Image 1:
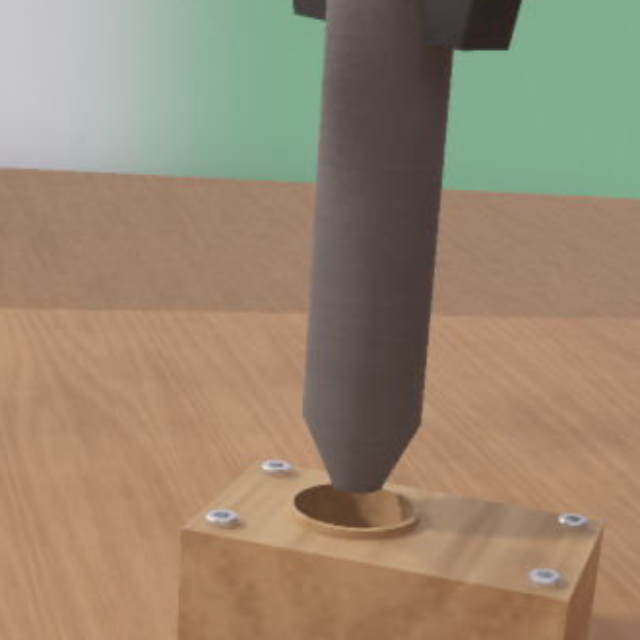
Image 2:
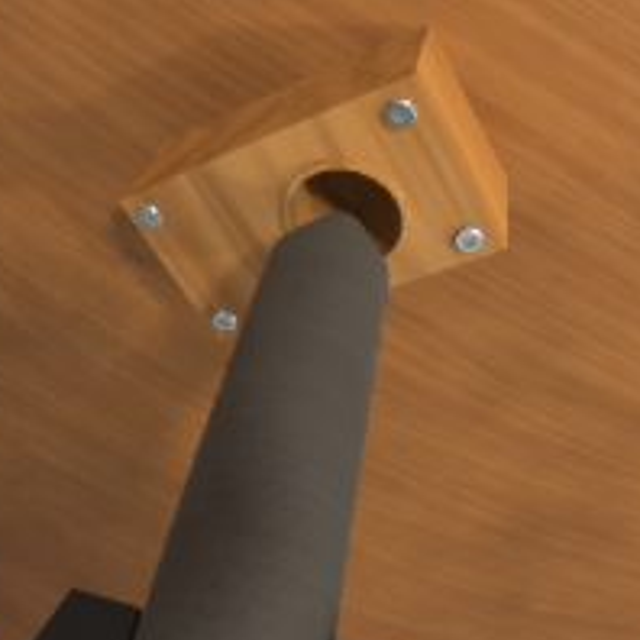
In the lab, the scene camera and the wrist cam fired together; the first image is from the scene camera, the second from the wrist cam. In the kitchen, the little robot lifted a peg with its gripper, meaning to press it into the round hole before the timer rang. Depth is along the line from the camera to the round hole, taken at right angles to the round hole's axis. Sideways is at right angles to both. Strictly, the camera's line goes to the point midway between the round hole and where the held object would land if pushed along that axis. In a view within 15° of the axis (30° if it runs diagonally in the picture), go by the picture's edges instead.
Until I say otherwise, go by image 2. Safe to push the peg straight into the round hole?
Yes. It's lined up and straight, so guide it straight in.
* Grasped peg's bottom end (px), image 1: (357,485)
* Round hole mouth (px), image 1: (353,505)
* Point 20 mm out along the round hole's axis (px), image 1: (361,403)
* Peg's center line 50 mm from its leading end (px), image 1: (376,217)
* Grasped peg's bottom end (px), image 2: (339,232)
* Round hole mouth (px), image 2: (344,219)
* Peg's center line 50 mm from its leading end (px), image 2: (285,439)
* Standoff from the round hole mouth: 4 mm
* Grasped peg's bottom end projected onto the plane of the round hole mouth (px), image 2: (343,220)
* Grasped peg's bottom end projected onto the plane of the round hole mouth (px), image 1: (355,505)
